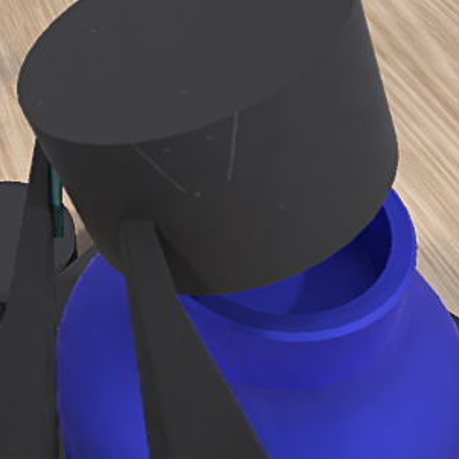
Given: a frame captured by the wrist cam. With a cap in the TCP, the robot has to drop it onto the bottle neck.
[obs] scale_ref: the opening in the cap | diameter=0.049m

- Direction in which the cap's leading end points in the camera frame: [0.39, 0.77, 0.50]
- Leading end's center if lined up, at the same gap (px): (286, 152)
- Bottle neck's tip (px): (276, 220)
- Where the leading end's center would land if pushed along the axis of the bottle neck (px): (228, 241)
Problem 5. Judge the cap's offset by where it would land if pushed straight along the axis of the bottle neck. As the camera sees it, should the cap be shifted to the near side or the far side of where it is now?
the far side
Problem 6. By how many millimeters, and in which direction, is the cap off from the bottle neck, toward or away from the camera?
6.3 mm toward the camera
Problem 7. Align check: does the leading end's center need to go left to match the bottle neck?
No
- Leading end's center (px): (234, 173)
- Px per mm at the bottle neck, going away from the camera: 4.2
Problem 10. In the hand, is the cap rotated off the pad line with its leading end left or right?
Right
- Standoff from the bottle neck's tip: 17.6 mm
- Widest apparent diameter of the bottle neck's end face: 267 px
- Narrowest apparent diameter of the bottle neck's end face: 197 px
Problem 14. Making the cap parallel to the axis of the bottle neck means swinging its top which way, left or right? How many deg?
Right, 20.6°
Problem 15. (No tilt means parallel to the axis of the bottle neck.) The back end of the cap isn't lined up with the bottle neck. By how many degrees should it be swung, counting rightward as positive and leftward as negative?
+20.6°
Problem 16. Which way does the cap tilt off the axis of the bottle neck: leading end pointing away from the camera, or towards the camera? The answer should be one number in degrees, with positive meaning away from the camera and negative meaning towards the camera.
-3.2
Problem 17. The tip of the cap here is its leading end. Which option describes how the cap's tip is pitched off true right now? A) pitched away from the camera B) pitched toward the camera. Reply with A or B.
B
